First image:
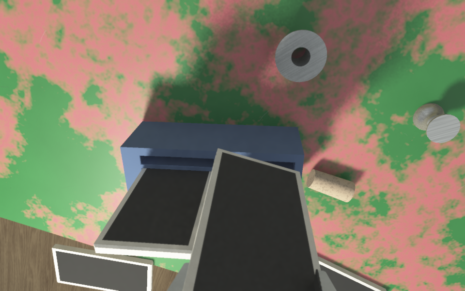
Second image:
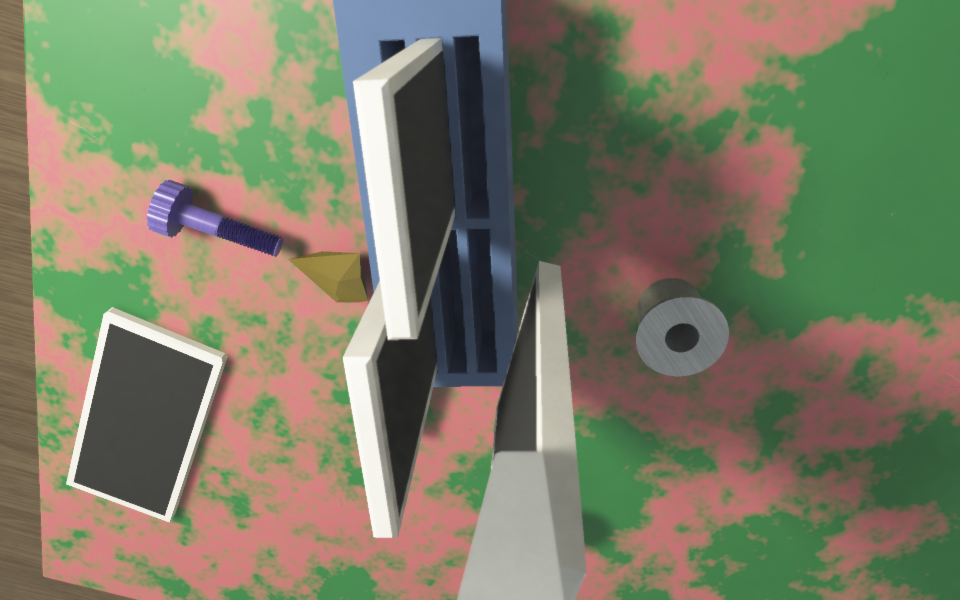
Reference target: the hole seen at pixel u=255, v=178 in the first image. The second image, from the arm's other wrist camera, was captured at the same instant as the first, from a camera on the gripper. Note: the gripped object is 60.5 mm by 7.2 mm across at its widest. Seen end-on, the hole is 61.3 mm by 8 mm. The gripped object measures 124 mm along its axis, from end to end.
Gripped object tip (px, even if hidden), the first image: (257, 163)
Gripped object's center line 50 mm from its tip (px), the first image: (257, 207)
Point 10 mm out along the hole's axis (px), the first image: (255, 184)
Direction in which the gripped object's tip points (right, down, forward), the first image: [0.07, -0.45, 0.89]
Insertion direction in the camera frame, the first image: [0.08, -0.45, 0.89]
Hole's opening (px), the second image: (451, 305)
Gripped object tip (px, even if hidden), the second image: (526, 339)
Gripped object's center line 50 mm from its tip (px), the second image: (524, 429)
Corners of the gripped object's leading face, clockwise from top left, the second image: (541, 263), (555, 266), (512, 406), (500, 403)
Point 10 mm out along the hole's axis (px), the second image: (448, 317)
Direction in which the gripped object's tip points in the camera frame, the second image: [0.07, -0.45, 0.89]
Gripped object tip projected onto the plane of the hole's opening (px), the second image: (526, 305)
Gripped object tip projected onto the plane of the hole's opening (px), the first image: (258, 146)

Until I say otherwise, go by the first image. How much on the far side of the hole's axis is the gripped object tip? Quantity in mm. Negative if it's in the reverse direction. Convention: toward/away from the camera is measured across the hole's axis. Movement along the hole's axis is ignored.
-28.7

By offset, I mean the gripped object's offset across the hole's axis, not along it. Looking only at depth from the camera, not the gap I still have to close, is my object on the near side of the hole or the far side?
It's on the near side.

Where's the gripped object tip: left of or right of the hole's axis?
Right

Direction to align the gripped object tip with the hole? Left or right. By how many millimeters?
Left, 1.0 mm

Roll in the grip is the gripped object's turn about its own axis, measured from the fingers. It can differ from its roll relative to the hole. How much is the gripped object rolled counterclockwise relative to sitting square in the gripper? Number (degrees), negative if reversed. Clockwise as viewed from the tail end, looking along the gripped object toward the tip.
-16

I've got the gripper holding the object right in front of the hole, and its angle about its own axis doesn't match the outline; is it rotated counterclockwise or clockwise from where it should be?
It's rotated 16° clockwise from where it should be.

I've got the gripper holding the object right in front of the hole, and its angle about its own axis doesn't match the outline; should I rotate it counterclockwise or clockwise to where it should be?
Rotate it 16° counterclockwise.
